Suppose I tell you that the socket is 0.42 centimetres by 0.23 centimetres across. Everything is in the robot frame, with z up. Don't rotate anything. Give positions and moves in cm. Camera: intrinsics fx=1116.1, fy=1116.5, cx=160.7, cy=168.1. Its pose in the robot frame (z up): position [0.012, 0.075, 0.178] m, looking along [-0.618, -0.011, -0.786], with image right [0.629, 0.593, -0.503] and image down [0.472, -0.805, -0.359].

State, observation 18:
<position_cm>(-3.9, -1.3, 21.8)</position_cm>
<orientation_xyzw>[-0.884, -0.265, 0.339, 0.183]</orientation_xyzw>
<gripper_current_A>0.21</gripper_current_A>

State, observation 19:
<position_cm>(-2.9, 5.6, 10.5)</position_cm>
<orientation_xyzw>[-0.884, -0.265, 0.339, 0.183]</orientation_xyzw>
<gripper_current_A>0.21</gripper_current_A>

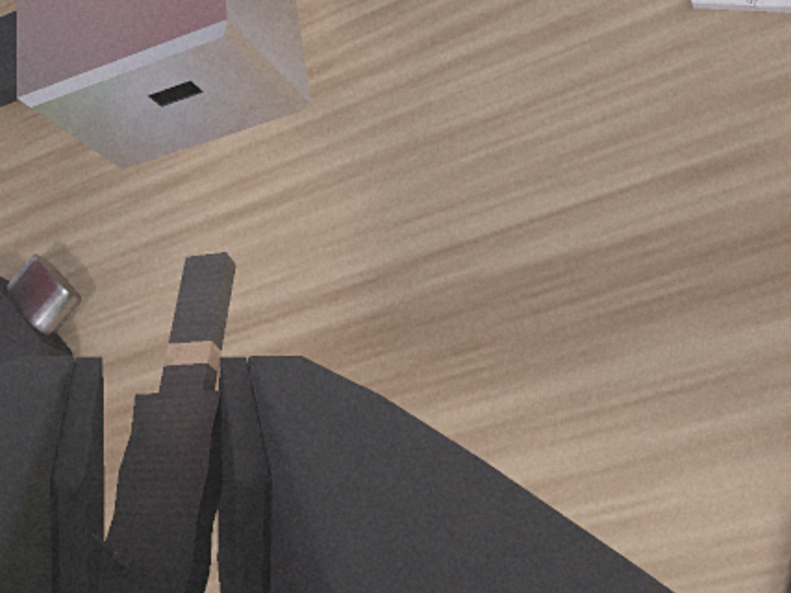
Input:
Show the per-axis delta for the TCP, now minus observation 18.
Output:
(1.0, 6.9, -11.3)

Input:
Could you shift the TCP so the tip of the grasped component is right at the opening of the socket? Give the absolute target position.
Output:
(-4.4, 6.5, 10.2)
